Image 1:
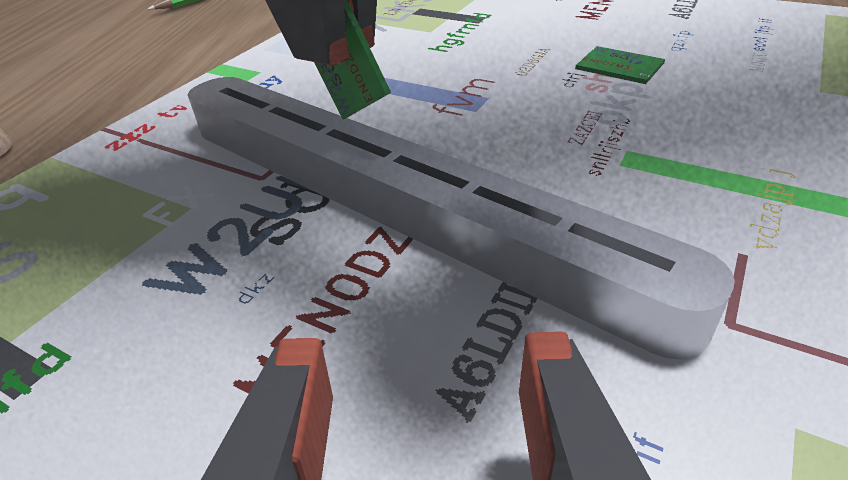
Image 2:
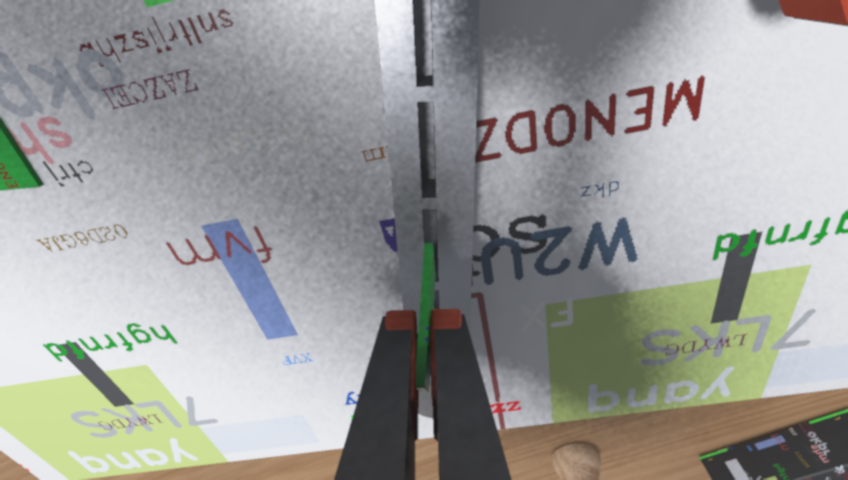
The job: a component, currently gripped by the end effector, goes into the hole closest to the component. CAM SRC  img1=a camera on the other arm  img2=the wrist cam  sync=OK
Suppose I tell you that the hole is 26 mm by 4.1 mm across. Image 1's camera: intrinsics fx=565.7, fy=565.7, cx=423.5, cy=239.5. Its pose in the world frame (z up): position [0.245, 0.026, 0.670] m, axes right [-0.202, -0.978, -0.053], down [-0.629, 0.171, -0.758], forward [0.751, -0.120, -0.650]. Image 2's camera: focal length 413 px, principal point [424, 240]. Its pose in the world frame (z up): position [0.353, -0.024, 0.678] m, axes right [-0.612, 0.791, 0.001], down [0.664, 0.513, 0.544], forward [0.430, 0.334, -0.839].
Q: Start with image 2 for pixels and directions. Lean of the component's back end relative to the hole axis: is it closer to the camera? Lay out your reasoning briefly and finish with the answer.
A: If it were straight, the component would be seen about 36° from end-on
It's seen about 70° from end-on
Its back end leans 70 - 36 = 34° farther from the camera, so its leading end points closer to the camera
Answer: No
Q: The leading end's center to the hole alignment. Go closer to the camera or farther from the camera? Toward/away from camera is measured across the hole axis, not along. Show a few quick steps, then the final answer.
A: Image 2: leading end at [430, 260], hole at [431, 247]
Image 1: leading end at [365, 107], hole at [357, 142]
Let g be the gap along the axis, d the offset away from image 2's camera, and s the offset to the right in image 2
s ≈ -0.3 mm
In image 2 it looks 3.3 mm out along the axis: 0.56 g + 0.83 d = 3.3
In image 1 it looks 10.2 mm out along the axis: 0.86 g + 0.37 d - 0.33 s = 10.2
Solving: g = 14.1 mm, d = -5.6 mm
Answer: Farther
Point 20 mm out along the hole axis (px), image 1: [349, 84]
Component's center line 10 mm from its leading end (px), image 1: [350, 75]
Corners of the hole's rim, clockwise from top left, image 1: [325, 134], [334, 128], [392, 151], [383, 157]
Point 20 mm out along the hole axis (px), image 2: [432, 291]
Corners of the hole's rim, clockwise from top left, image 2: [422, 209], [436, 208], [438, 281], [425, 282]
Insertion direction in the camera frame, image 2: [0.00, -0.54, 0.84]
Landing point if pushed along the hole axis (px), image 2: [429, 231]
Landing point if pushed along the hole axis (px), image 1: [371, 147]
